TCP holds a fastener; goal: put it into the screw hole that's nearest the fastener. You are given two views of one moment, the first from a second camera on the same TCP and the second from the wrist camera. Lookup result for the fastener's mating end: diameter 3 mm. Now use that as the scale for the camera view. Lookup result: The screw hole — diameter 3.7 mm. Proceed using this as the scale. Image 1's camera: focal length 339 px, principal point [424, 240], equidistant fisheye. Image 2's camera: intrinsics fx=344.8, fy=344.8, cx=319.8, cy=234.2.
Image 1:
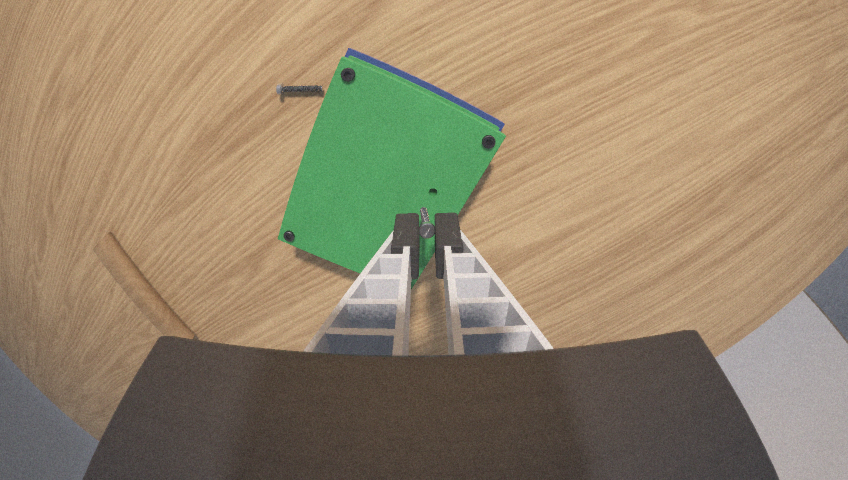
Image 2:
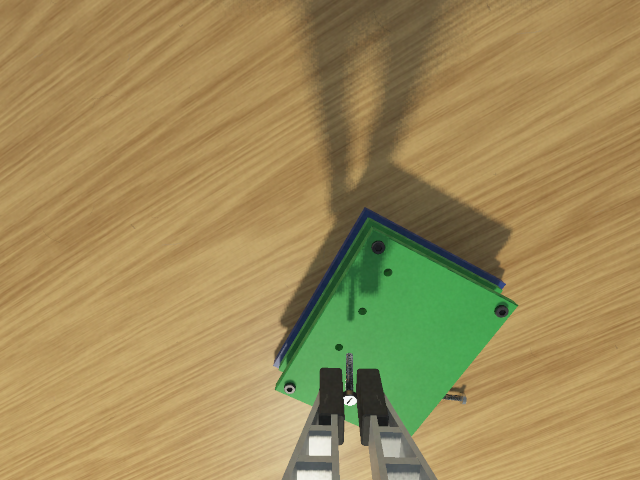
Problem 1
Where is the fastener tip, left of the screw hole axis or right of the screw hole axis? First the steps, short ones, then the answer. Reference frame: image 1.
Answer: Tip at [423, 210], screw hole at [433, 192]
Gap along the axis ≈ 9.8 mm
Pushed straight in, it lands at [423, 200]
Its miss has a component of 9.4 px left
Scale that way ≈ 2.33 px/mm
Offset = 9.4 / 2.33 = 4.0 mm
Answer: Left

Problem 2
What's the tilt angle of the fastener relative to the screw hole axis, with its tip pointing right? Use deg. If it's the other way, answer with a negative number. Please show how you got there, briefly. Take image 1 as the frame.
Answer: Tip at [423, 210]
20 mm back along its center line: [426, 229]
If it were straight, that would be at [423, 235]
The difference has a component of 3.3 px right
At about 2.84 px/mm, that's 3.3 / 2.84 = 1.2 mm
Its back end leans asin(1.2 / 20) = 3° that way, so its tip points left
Answer: -3

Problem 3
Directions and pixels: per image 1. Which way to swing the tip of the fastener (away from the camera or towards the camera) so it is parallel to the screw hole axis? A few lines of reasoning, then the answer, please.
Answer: If it were straight, the fastener would be seen about 27° from end-on
It's seen about 19° from end-on
Its back end leans 27 - 19 = 8° towards the camera, so its tip points away from the camera
Answer: Towards

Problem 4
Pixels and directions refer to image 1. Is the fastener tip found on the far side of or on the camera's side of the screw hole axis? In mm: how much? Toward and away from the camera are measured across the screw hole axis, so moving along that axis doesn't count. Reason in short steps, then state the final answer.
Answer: Image 1: tip at [423, 210], screw hole at [433, 192]
Image 2: tip at [349, 354], screw hole at [338, 347]
Let g be the gap along the axis, d the offset away from image 1's camera, and s the offset to the right in image 1
s ≈ -4.0 mm
In image 1 it looks 7.1 mm out along the axis: 0.4 g + 0.91 d + 0.03 s = 7.1
In image 2 it looks 3.2 mm out along the axis: 0.59 g - 0.8 d - 0.05 s = 3.2
Solving: g = 9.9 mm, d = 3.6 mm
Answer: Far side, 3.6 mm
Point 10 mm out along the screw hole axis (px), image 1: [433, 202]
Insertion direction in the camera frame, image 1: [0.00, -0.53, 0.85]
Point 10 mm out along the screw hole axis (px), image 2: [339, 362]
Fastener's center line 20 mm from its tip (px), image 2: [349, 395]
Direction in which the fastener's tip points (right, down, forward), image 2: [0.07, -0.44, 0.90]
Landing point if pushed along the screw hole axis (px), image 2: [348, 340]

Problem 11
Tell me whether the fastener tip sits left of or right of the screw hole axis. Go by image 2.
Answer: Right
